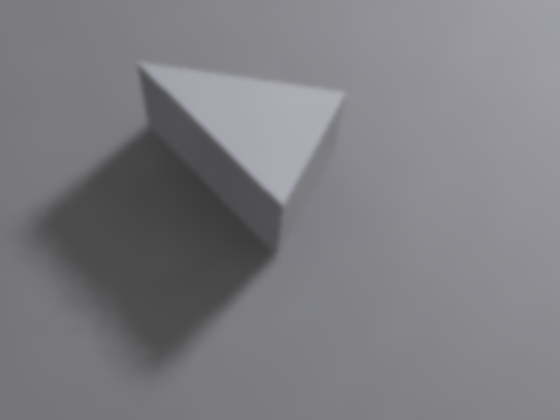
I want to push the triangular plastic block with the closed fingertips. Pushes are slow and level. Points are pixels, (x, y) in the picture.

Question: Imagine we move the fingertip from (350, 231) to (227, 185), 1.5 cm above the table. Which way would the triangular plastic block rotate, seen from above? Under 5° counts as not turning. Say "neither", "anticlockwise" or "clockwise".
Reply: clockwise
